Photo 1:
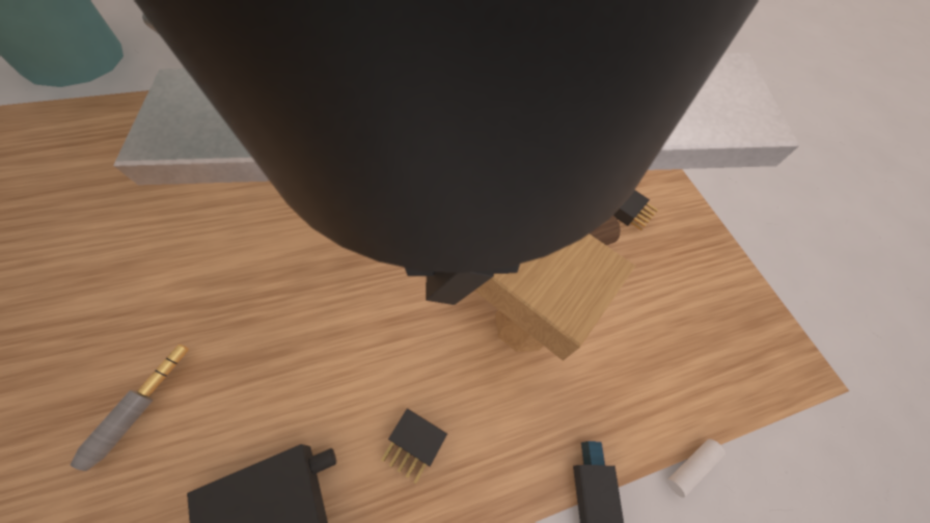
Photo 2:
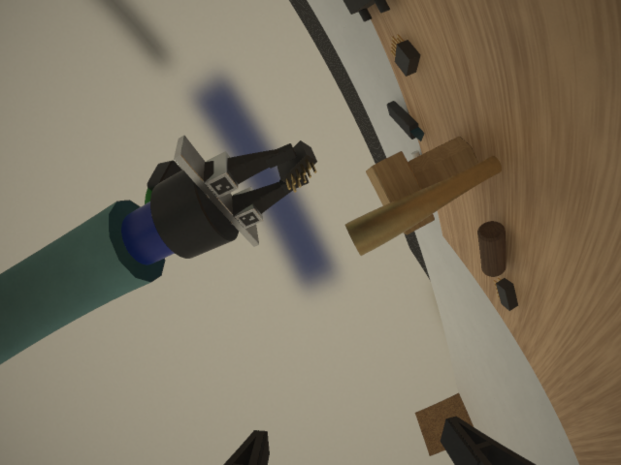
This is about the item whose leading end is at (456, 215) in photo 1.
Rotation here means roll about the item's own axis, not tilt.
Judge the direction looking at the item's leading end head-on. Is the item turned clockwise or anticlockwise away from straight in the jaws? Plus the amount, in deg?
Anticlockwise, 27.8°

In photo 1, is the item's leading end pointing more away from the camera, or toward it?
Away

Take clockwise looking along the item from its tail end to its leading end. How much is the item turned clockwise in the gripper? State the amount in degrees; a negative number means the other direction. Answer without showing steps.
27.8
